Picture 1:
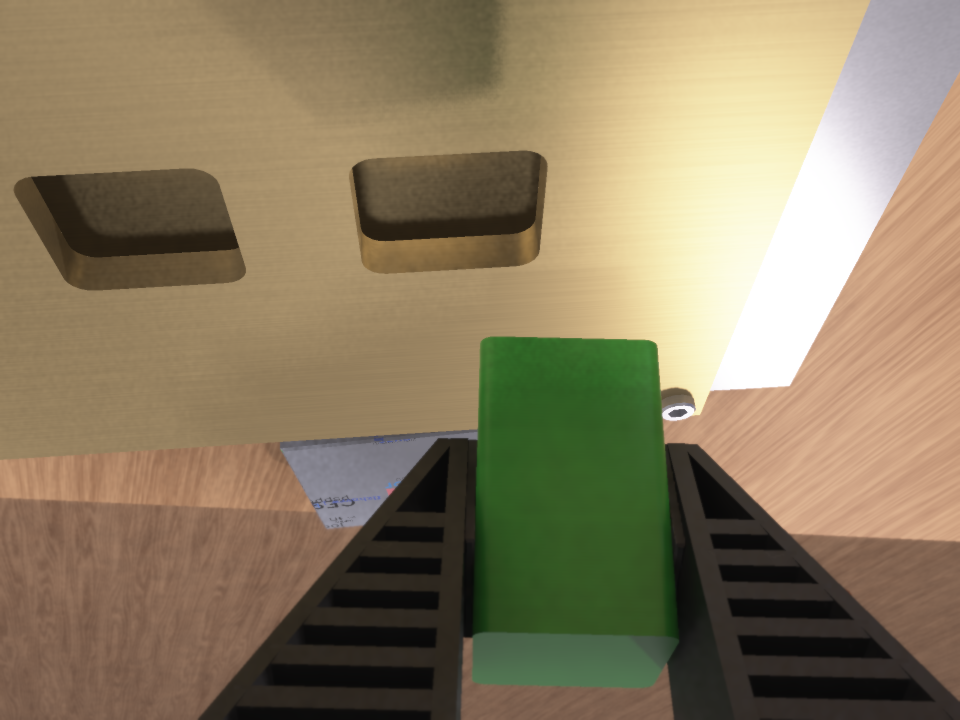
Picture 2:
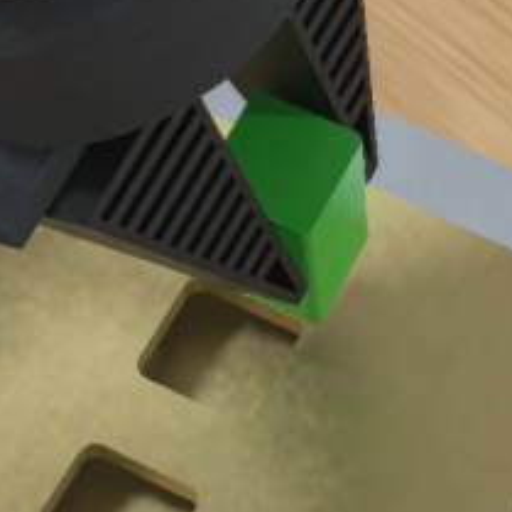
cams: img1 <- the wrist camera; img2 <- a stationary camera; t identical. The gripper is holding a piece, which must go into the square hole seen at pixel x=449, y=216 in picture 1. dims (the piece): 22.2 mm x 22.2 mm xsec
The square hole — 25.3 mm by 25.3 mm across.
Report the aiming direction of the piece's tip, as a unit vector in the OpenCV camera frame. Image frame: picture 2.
[0.05, 0.43, 0.90]

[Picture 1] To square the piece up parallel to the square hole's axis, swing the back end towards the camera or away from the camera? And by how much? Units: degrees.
1 deg away

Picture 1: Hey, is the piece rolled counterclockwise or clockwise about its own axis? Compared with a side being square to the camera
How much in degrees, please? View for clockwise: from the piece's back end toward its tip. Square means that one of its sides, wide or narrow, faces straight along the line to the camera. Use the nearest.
5 deg clockwise

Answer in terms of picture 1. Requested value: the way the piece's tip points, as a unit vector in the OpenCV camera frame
[0.02, -0.86, 0.51]

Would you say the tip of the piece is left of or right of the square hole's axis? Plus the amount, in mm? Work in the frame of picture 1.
12.7 mm right

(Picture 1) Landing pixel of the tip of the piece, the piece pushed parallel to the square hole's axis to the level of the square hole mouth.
(546, 249)

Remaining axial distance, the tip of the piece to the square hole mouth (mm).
21.6 mm

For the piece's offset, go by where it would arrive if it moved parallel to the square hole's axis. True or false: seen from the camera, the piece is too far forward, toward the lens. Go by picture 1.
False

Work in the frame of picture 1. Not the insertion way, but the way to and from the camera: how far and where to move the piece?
9.9 mm closer to the camera

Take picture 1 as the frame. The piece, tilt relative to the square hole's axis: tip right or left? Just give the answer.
Right

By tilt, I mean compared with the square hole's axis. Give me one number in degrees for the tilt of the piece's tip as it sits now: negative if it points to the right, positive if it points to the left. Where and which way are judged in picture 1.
-5°

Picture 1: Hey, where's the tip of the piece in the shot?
(563, 382)

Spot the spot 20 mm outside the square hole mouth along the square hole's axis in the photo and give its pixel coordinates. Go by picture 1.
(459, 344)

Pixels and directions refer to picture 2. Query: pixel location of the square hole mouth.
(219, 347)

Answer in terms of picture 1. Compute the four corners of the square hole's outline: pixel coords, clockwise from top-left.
(346, 159), (549, 149), (538, 265), (363, 275)

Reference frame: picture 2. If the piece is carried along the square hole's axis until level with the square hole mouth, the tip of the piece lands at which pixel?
(292, 311)

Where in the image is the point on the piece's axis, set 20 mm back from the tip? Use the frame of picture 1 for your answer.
(566, 524)

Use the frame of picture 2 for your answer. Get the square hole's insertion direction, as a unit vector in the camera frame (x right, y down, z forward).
[-0.01, 0.50, 0.87]

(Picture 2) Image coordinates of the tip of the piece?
(292, 254)

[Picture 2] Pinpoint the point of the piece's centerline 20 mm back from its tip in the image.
(286, 205)
